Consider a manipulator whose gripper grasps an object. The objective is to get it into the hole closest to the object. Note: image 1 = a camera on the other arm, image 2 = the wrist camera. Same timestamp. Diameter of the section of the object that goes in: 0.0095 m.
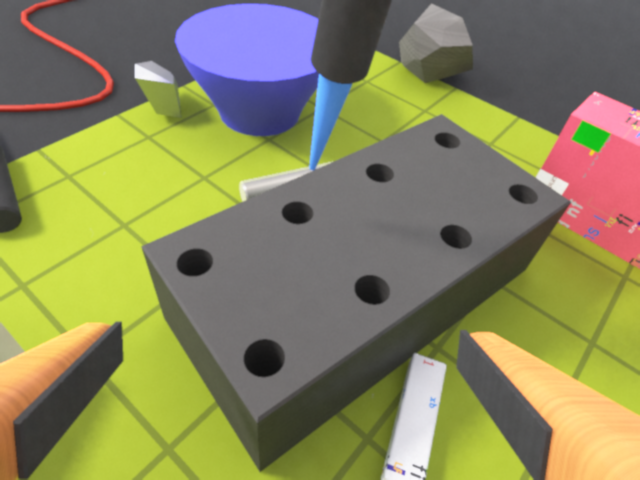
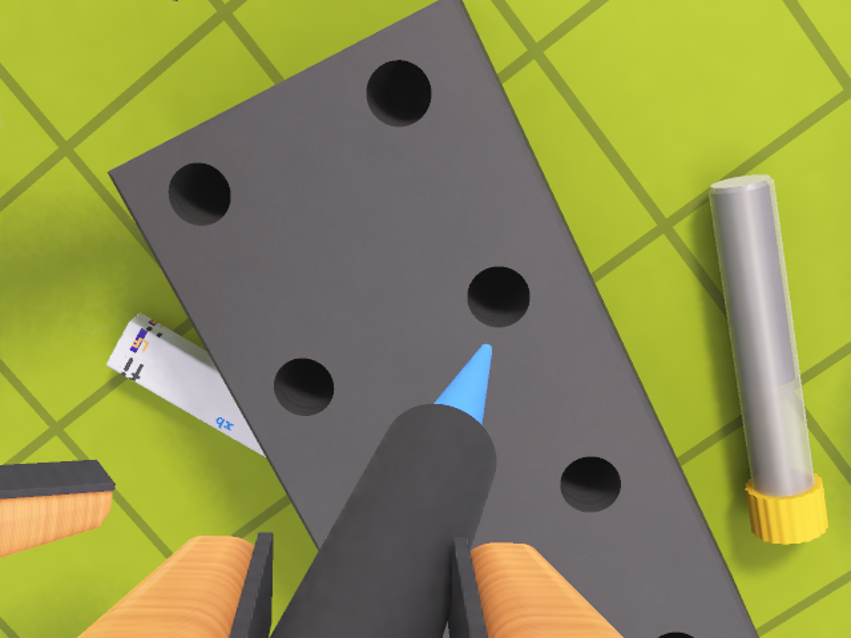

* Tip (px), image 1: [312, 168]
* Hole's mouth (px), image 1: [297, 212]
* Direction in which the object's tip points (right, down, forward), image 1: [-0.19, 0.55, 0.81]
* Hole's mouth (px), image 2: [498, 297]
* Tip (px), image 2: [486, 349]
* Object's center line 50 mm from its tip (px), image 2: [419, 501]
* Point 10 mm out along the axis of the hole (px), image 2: [498, 311]
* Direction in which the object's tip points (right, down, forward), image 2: [0.21, -0.33, 0.92]
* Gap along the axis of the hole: 21.5 mm
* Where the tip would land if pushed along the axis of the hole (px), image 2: [487, 315]
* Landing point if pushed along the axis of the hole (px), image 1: [308, 215]
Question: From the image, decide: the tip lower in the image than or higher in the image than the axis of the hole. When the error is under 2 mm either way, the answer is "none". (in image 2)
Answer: Lower
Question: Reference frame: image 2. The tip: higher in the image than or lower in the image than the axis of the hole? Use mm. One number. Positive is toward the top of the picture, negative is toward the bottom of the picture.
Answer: -3.4
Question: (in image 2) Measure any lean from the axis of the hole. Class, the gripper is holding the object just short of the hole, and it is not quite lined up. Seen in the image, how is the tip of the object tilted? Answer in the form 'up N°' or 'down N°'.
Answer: up 5°
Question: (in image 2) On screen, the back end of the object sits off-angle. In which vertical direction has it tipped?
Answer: Down
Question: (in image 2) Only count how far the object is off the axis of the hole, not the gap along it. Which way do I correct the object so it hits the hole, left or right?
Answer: right
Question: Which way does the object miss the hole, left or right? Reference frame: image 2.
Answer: left
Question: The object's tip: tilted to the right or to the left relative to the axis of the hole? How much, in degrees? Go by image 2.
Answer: Right, 8°
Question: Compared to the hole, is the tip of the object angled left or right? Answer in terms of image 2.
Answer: Right.
